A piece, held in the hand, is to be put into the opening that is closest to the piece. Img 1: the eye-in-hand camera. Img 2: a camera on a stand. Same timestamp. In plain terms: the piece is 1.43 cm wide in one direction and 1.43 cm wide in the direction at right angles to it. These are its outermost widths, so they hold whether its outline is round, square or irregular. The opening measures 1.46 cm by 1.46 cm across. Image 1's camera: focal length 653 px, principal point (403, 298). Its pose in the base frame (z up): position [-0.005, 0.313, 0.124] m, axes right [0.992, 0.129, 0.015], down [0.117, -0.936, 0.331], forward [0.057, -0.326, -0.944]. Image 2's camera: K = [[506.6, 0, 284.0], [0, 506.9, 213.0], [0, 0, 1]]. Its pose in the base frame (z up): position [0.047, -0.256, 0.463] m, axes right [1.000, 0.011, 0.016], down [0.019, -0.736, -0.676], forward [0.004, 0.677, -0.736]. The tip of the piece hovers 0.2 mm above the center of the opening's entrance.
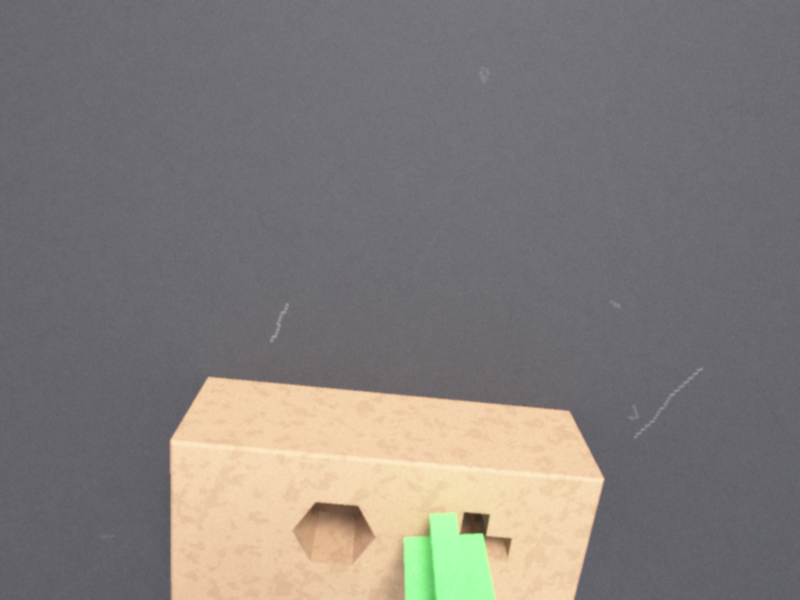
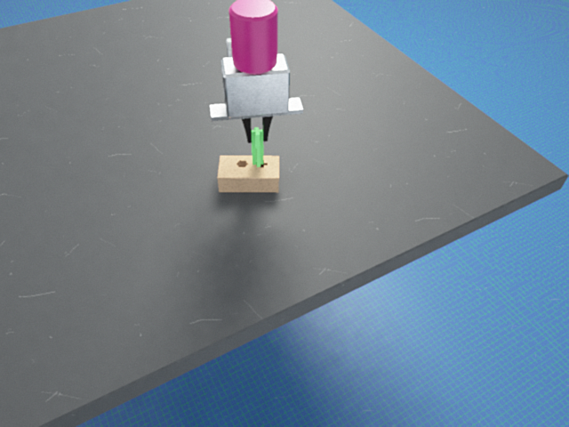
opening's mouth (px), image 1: (471, 545)
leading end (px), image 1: (443, 542)
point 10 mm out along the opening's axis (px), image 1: (477, 585)
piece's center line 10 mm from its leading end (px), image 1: (447, 583)
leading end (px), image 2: (258, 163)
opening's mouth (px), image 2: (262, 163)
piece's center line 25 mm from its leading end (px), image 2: (257, 148)
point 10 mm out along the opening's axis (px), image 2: (261, 158)
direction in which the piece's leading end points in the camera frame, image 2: [-0.02, 0.68, 0.74]
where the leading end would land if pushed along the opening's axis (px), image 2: (258, 163)
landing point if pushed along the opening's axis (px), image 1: (443, 542)
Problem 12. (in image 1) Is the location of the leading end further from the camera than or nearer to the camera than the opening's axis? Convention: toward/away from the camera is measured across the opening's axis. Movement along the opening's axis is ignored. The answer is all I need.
nearer
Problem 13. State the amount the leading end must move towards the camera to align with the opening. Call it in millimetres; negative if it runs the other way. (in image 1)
-2
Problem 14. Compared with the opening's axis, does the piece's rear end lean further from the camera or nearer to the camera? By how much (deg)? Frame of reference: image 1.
0 degrees
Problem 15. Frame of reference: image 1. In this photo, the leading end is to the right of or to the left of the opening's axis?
left
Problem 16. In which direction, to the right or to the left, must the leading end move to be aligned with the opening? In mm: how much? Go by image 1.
right, 5 mm
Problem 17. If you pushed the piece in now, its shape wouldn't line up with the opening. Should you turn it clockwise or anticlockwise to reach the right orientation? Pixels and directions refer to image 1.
Turn it clockwise.
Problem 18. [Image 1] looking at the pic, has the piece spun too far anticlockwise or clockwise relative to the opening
anticlockwise
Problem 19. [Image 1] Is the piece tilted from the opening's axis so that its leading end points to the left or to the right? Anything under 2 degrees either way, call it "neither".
neither
